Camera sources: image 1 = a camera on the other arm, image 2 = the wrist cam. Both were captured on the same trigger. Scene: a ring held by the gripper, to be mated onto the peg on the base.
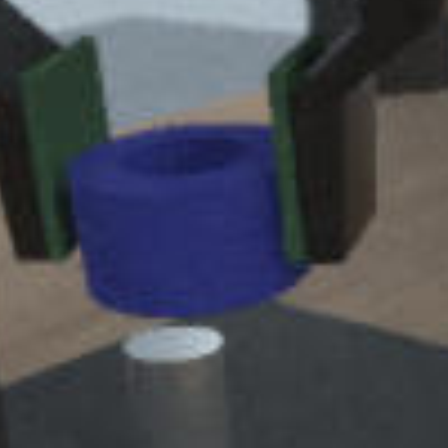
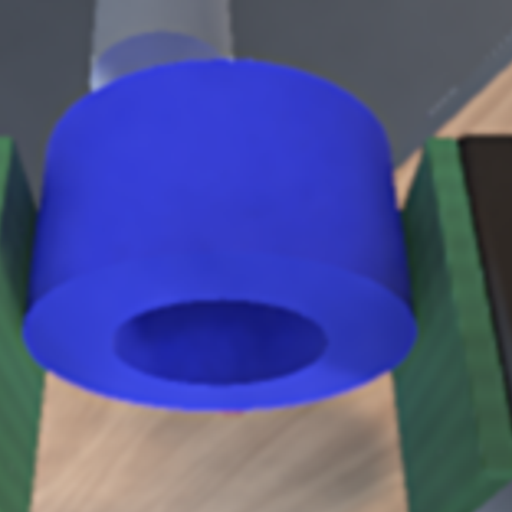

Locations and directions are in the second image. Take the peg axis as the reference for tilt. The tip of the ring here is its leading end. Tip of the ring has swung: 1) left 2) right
2
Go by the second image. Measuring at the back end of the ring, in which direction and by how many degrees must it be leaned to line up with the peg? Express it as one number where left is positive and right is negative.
-2.1°
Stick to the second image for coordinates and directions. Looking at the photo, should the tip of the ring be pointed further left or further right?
It should be pointed further left.
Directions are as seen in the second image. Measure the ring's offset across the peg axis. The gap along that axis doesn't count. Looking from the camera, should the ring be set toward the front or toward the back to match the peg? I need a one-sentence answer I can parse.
It should be set toward the front.
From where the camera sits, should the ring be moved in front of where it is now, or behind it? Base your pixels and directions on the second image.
in front
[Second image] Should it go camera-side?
Yes.
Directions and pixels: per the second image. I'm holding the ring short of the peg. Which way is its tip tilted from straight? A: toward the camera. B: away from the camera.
A
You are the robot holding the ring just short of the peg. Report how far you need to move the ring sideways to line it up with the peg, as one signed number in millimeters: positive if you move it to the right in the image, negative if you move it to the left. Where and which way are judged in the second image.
-5.4 mm
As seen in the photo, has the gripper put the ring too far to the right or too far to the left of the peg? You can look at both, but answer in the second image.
It has put it too far to the right.
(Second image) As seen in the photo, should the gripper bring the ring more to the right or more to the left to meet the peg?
It should bring it more to the left.
